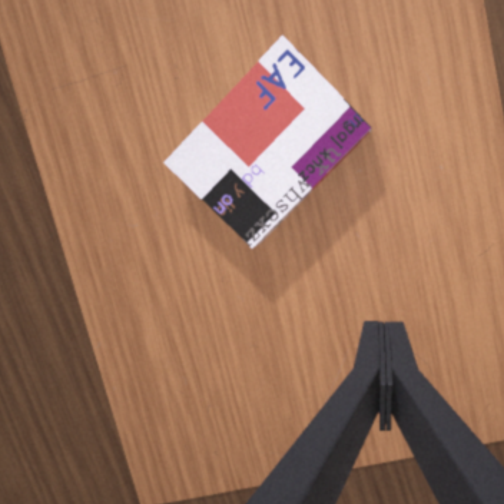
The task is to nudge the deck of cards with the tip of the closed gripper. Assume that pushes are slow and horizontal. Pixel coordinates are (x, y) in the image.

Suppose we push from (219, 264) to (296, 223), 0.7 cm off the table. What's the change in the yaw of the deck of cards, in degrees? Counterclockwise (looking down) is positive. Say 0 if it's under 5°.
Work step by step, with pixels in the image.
In the image, it goes mostly right.
The center of mass is at (270, 146).
The push's line passes below the center of mass.
Pushing right, below the center of mass, turns it counterclockwise.
Answer: 26
